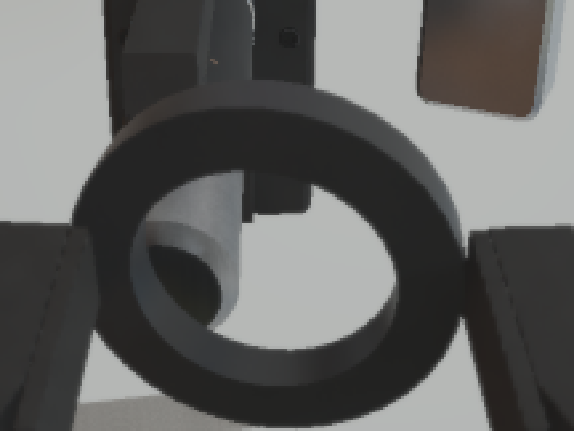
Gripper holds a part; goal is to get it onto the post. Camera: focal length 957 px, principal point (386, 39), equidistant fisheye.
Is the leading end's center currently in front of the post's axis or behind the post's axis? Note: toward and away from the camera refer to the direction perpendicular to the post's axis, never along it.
in front
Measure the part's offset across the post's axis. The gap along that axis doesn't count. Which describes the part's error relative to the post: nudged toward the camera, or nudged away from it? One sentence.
It's nudged toward the camera.
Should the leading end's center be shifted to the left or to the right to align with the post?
left
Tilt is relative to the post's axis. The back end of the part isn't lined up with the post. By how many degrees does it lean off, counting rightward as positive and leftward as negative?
-9°
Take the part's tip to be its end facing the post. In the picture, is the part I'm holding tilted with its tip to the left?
No
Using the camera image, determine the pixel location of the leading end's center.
(270, 252)
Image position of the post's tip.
(162, 294)
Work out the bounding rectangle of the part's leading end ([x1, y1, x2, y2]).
[86, 78, 463, 391]
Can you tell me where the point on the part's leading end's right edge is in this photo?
(460, 281)
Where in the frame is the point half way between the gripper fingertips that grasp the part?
(279, 268)
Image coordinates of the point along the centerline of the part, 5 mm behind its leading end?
(262, 281)
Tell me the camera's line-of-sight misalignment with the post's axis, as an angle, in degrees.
38 deg
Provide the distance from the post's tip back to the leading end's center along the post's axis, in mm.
7.4 mm
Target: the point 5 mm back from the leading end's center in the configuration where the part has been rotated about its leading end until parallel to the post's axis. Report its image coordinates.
(270, 281)
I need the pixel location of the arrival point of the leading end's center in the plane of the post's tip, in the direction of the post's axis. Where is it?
(269, 213)
